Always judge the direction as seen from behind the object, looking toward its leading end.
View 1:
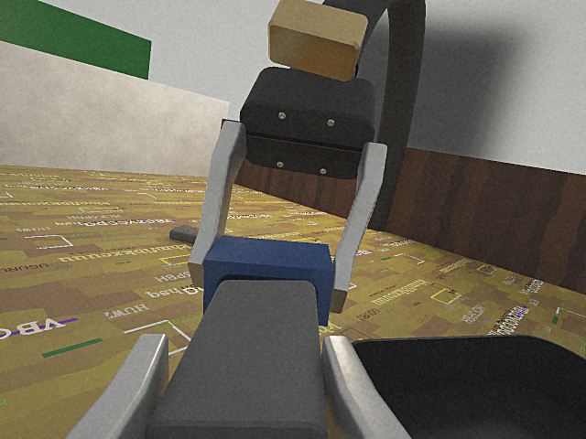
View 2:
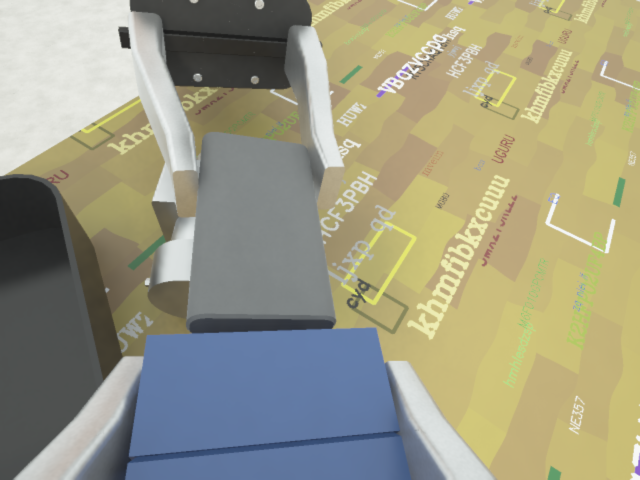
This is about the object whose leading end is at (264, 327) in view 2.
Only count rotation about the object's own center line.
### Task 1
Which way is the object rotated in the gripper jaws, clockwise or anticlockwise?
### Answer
anticlockwise
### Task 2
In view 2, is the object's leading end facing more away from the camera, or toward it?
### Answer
toward
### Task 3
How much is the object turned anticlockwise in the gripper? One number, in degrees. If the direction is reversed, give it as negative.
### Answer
+5
